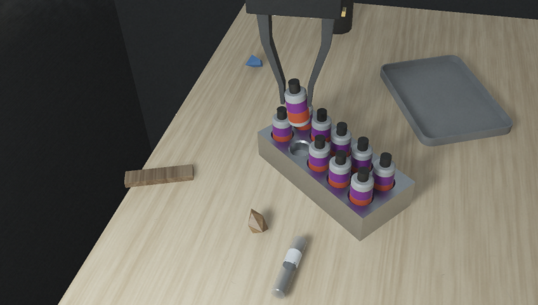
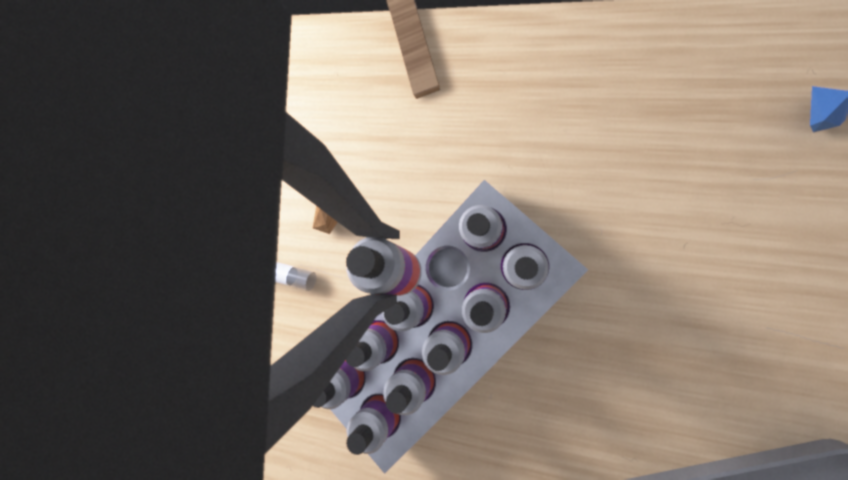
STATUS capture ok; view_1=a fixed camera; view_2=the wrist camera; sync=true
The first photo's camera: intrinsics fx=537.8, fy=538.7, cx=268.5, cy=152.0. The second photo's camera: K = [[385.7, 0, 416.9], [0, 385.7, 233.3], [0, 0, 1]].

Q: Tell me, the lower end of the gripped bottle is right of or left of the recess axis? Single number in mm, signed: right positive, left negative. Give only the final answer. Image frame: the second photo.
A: -15.3

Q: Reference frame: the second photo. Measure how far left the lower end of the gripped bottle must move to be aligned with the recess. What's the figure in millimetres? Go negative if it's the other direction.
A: -15.3

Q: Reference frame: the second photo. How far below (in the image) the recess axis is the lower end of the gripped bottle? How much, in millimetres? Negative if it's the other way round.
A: 0.8

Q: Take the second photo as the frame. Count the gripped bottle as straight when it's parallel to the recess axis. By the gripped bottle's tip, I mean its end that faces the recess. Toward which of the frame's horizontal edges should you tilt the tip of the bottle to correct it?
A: Toward the top edge

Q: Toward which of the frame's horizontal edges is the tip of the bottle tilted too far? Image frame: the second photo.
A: Toward the bottom edge
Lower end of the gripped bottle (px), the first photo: (299, 121)
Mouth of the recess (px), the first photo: (300, 148)
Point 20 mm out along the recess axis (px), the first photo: (300, 135)
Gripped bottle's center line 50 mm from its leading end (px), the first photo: (294, 84)
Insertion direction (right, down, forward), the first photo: [0.04, 0.73, 0.68]
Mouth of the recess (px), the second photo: (447, 267)
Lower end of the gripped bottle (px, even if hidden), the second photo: (400, 272)
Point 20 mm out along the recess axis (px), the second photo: (441, 268)
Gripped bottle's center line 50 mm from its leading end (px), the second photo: (363, 262)
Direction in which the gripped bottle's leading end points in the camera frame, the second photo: [0.24, 0.18, 0.95]
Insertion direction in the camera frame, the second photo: [0.25, 0.06, 0.97]
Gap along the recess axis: 54.8 mm
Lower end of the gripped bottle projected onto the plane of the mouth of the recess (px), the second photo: (424, 269)
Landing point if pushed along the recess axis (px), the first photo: (299, 156)
